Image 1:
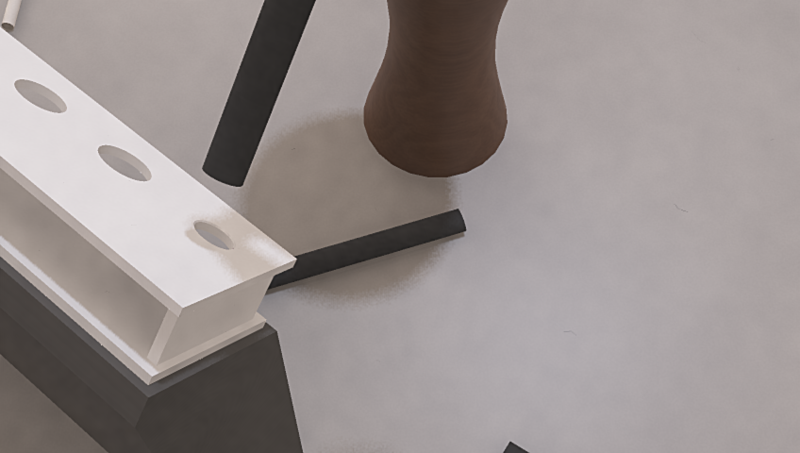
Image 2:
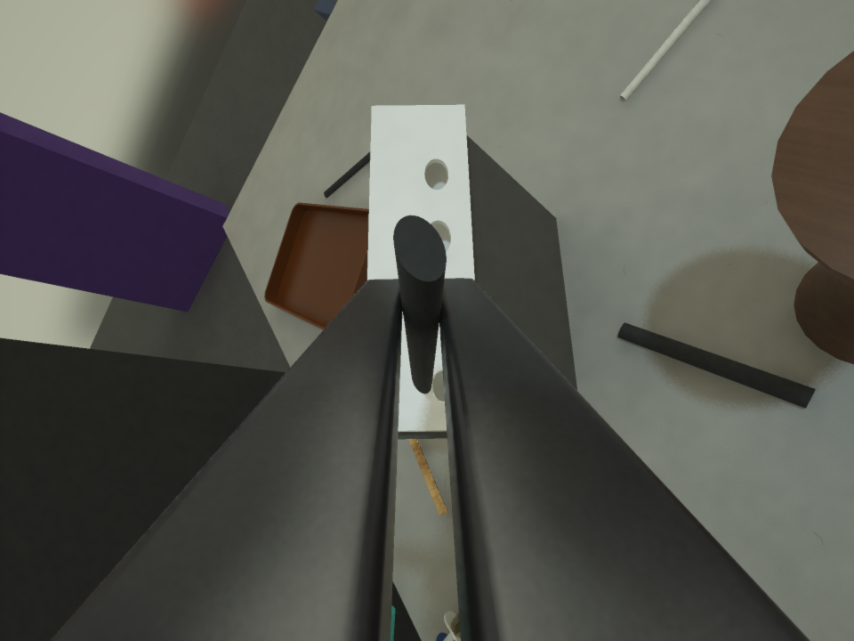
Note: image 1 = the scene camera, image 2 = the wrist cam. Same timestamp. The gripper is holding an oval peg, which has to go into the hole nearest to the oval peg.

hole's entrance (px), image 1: [214, 234]
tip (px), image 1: [222, 176]
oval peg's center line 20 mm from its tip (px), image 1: [252, 98]
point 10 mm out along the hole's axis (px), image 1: [229, 200]
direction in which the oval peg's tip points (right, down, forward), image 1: [-0.39, 0.82, 0.42]
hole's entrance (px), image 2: [442, 386]
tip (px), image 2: [421, 379]
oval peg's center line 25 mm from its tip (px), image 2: [421, 362]
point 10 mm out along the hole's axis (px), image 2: [444, 382]
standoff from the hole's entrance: 19 mm
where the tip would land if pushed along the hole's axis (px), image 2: [421, 386]
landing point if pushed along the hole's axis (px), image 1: [193, 242]
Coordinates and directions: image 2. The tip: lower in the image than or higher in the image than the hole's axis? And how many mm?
0 mm
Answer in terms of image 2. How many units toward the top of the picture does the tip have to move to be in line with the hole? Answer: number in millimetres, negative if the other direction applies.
0
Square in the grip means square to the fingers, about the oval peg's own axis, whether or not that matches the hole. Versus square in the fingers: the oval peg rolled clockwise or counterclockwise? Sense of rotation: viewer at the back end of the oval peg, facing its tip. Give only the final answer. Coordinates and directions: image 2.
counterclockwise
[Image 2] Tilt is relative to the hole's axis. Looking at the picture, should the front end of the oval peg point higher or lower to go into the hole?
higher
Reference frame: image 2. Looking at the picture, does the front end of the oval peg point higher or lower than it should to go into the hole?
lower
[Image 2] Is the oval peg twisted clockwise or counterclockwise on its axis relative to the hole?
counterclockwise
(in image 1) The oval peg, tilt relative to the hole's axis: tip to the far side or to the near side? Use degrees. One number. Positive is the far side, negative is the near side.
-1
